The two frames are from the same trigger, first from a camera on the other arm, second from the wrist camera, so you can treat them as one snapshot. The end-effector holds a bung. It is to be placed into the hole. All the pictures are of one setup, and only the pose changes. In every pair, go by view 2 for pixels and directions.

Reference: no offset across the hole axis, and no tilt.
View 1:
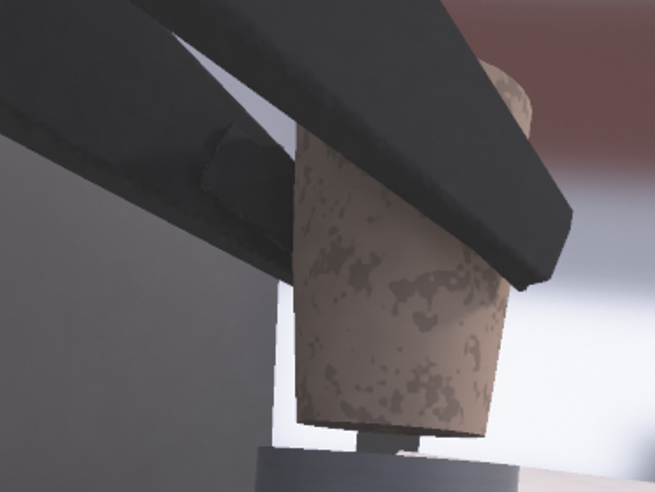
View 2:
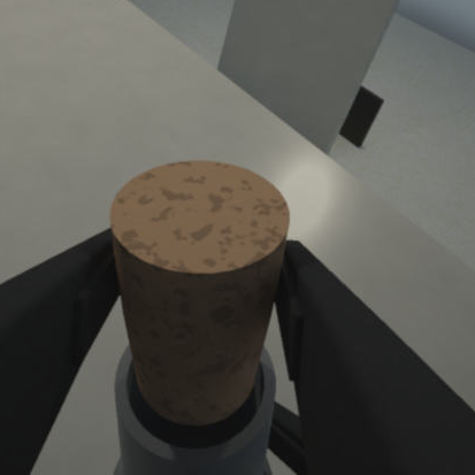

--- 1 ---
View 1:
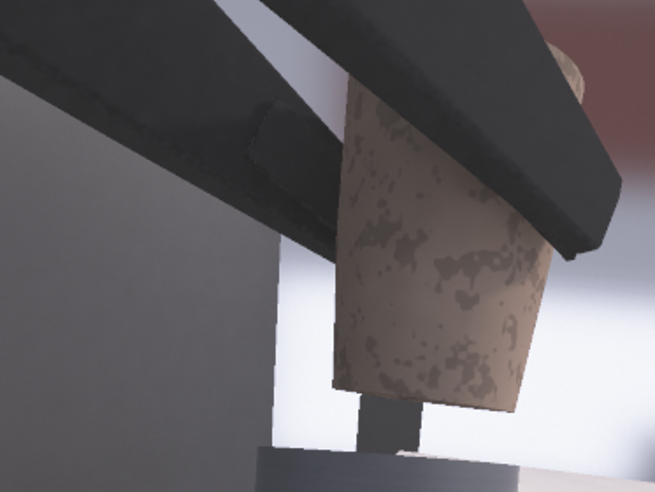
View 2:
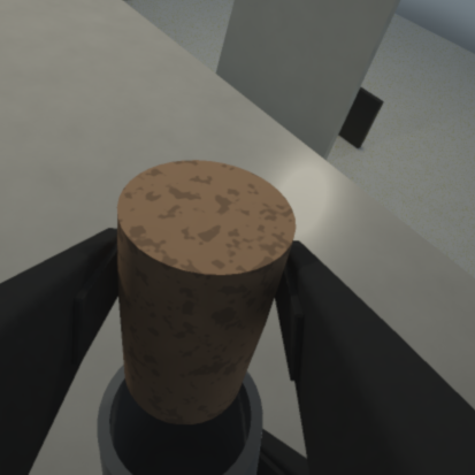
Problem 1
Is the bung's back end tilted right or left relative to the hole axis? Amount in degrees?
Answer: 5° right
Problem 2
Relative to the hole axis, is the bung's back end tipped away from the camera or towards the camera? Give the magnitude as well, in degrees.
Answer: 0°
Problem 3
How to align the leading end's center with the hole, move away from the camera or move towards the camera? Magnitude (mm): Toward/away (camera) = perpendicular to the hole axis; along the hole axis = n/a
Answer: 5.5 mm towards
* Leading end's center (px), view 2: (184, 363)
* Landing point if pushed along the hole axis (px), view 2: (184, 387)

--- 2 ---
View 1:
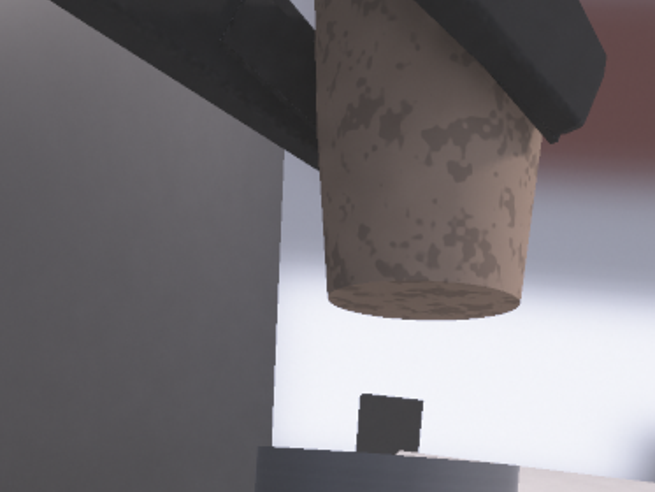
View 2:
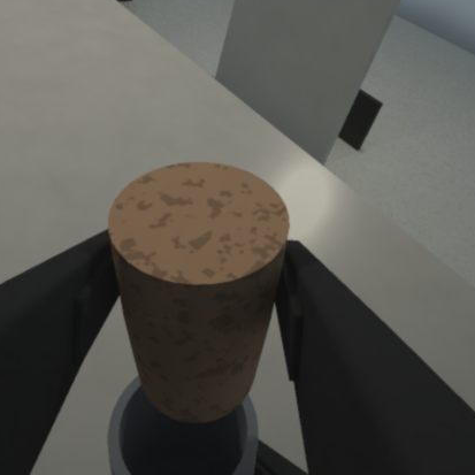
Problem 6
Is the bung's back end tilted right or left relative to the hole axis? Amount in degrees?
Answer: 1° left
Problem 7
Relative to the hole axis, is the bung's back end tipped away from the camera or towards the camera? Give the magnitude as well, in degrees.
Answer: 3° towards
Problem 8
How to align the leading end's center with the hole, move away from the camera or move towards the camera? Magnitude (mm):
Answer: 1.8 mm towards
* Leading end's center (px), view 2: (197, 361)
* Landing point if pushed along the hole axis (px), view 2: (195, 417)
